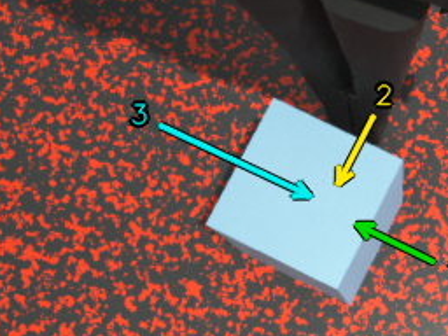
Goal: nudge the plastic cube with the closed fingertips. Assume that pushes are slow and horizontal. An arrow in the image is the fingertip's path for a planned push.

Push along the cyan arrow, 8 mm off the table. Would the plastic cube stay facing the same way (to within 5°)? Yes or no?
No
